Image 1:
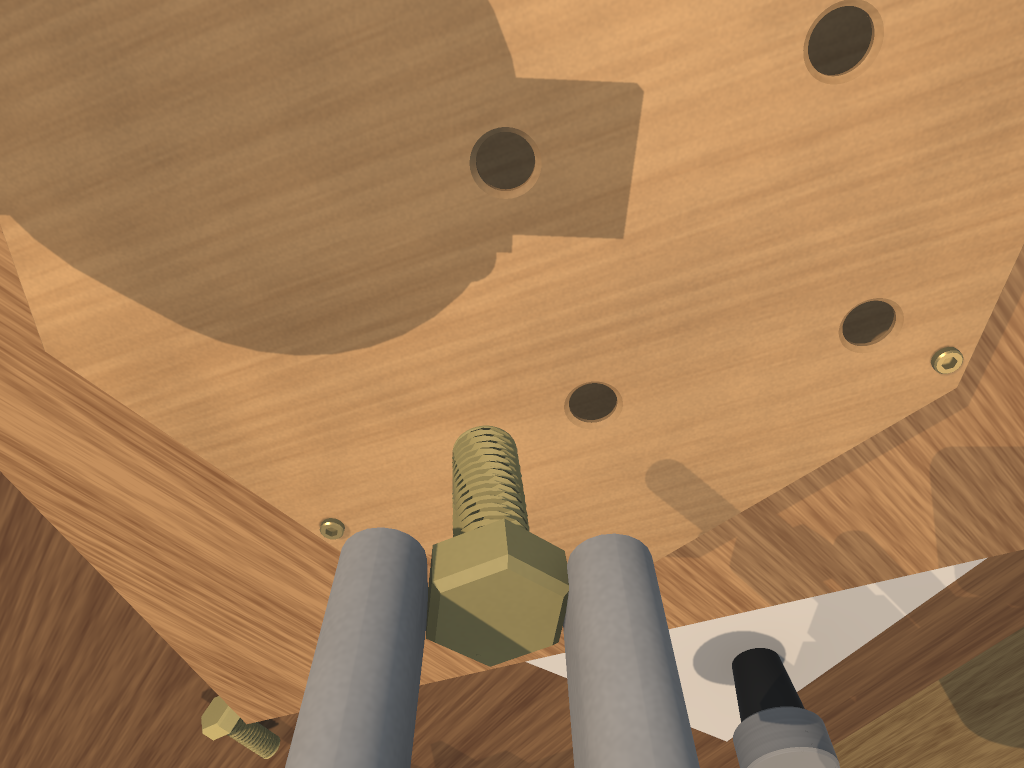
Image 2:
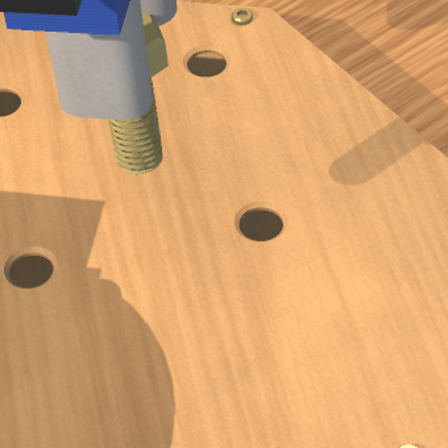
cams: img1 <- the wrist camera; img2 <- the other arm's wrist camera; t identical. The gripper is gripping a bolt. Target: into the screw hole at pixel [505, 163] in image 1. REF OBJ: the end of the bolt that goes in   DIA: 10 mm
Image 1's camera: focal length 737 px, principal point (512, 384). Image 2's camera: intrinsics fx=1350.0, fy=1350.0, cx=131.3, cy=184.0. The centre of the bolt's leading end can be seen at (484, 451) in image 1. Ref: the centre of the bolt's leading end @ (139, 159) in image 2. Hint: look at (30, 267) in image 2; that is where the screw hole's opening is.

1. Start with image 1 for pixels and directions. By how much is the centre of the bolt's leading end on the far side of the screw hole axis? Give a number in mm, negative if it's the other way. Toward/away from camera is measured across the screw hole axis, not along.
29.9

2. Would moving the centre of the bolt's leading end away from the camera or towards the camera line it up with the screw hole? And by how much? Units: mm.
29.9 mm towards

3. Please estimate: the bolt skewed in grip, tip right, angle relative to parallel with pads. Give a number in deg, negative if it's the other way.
-4

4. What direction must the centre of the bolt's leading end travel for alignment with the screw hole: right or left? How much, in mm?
2.0 mm right

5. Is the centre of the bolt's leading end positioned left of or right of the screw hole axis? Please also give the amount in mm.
2.0 mm left

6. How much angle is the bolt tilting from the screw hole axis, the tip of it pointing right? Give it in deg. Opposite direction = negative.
-4

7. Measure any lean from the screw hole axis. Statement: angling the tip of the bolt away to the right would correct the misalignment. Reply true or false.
true

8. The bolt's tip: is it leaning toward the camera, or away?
away
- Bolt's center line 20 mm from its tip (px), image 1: (492, 544)
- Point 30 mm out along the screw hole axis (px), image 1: (505, 229)
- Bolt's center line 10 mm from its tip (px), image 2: (133, 122)
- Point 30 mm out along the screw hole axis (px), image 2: (11, 181)
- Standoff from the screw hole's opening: 43.0 mm
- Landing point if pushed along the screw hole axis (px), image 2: (154, 287)
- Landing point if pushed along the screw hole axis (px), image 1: (490, 314)
